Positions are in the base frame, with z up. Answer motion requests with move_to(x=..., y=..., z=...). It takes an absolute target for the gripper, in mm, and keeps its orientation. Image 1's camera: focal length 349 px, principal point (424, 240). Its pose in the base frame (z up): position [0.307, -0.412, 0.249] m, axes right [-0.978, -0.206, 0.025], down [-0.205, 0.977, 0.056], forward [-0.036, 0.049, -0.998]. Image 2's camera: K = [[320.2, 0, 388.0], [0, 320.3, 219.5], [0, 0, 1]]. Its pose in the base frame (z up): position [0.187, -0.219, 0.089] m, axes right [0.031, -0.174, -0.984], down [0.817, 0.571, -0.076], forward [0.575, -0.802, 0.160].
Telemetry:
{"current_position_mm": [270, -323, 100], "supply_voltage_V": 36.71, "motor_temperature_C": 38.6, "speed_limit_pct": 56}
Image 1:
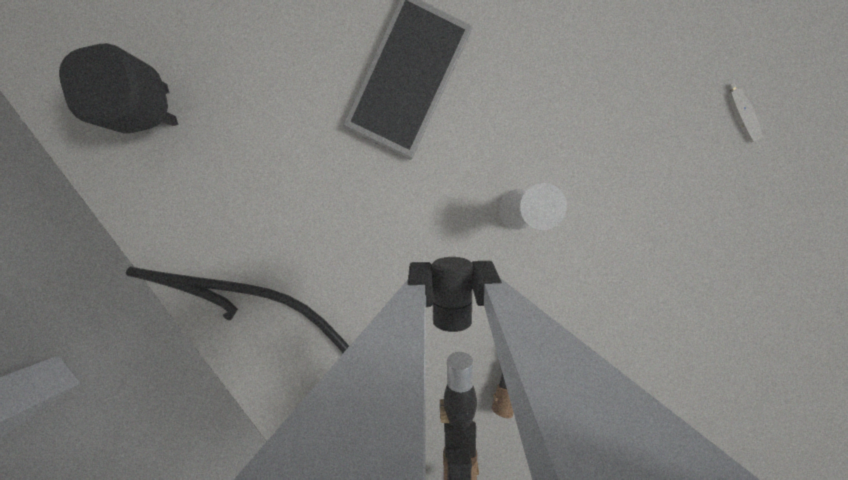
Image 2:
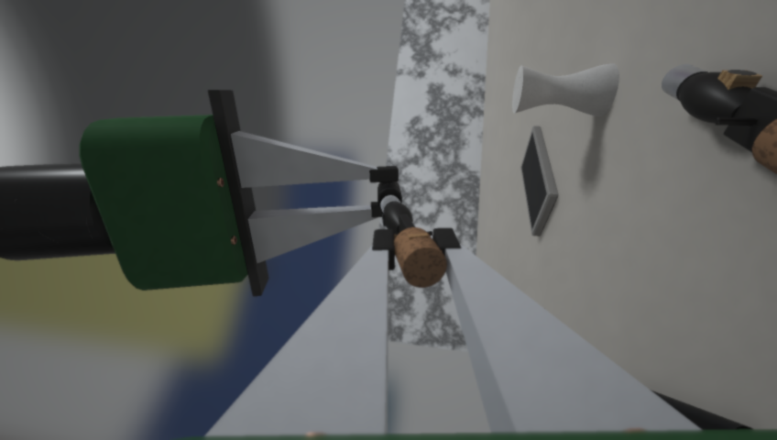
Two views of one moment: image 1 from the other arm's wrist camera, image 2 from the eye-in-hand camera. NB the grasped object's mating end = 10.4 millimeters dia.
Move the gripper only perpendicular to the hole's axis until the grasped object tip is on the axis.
move_to(x=273, y=-322, z=100)
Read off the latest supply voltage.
36.71 V
